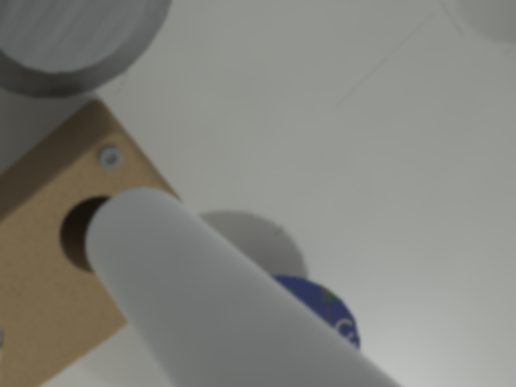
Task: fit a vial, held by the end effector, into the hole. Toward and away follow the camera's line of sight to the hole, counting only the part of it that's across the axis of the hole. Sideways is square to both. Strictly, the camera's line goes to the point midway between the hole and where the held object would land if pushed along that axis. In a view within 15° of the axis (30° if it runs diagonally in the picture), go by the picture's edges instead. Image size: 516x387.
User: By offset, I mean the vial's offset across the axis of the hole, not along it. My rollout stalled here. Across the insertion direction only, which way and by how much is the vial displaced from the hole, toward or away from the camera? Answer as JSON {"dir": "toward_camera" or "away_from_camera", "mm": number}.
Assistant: {"dir": "toward_camera", "mm": 18}
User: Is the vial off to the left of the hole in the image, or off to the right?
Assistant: It's off to the right.
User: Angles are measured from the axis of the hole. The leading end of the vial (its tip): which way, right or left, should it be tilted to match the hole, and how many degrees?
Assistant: Right, 7°
